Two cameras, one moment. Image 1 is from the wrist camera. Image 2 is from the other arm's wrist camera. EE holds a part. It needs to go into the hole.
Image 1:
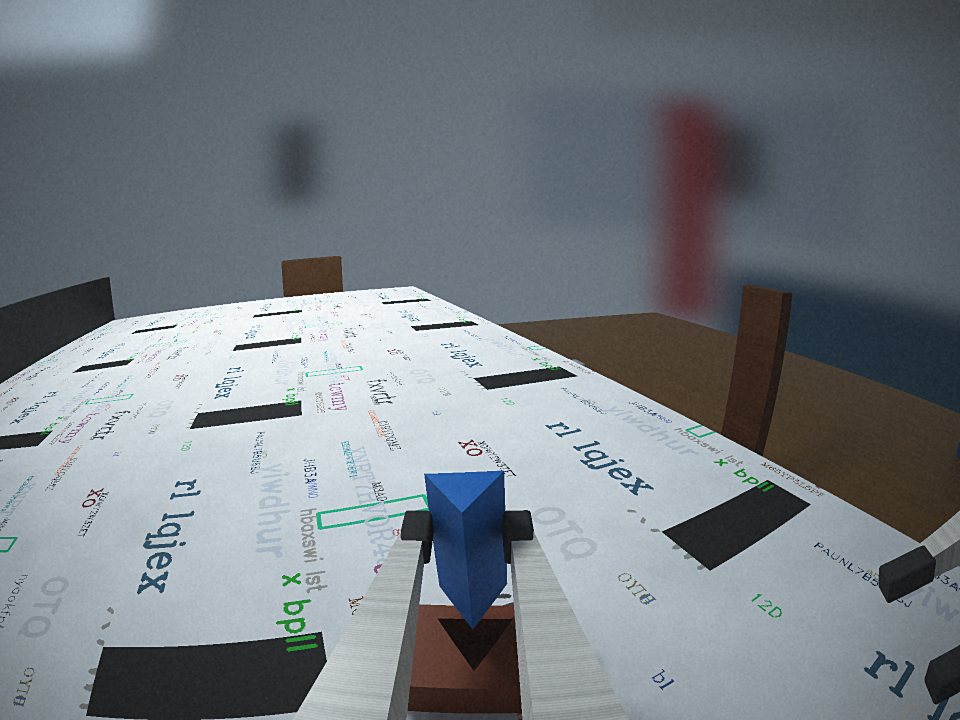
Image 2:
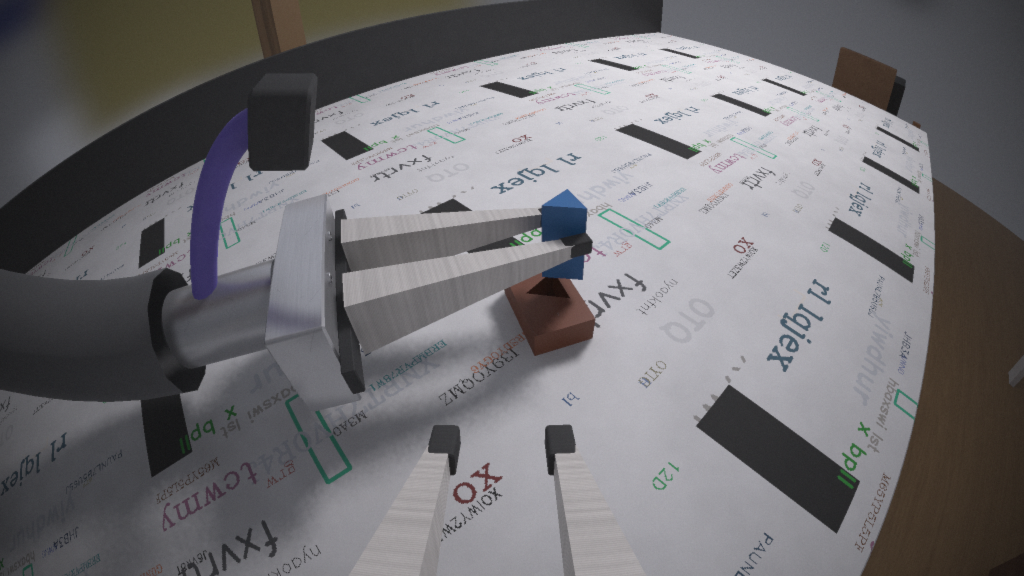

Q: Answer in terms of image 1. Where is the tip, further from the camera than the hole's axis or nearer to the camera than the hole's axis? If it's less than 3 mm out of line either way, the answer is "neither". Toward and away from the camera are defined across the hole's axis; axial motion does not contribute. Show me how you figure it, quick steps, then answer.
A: Image 1: tip at [473, 599], hole at [474, 635]
Image 2: tip at [563, 271], hole at [549, 287]
Let g be the gap along the axis, d the offset away from image 1's camera, and s the offset to the right in image 1
s ≈ -0.3 mm
In image 1 it looks 12.6 mm out along the axis: 0.62 g + 0.78 d = 12.6
In image 2 it looks 7.7 mm across the axis (right is positive): 0.91 d + 0.43 s = 7.7
Solving: g = 9.5 mm, d = 8.6 mm
=> further

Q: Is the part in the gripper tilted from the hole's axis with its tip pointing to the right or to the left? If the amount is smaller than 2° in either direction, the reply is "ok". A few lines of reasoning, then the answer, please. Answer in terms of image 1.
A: Tip at [473, 599]
30 mm back along its center line: [467, 531]
If it were straight, that would be at [471, 531]
The difference has a component of 4.7 px to the left
At about 3.38 px/mm, that's 4.7 / 3.38 = 1.4 mm
Its upper end leans asin(1.4 / 30) = 3° that way, so its tip points to the right
=> right
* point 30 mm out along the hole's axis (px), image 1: [473, 573]
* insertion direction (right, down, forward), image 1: [0.01, 0.96, 0.30]
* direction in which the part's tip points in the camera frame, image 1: [0.05, 0.95, 0.29]
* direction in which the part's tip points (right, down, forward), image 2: [0.05, 0.76, 0.65]
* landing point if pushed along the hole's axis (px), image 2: [562, 282]
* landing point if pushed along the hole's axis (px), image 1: [473, 616]

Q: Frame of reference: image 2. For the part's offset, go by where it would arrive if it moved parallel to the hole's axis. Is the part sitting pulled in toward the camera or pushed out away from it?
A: Pushed out away from the camera, 4.2 mm.

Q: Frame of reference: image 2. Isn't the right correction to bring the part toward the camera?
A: Yes
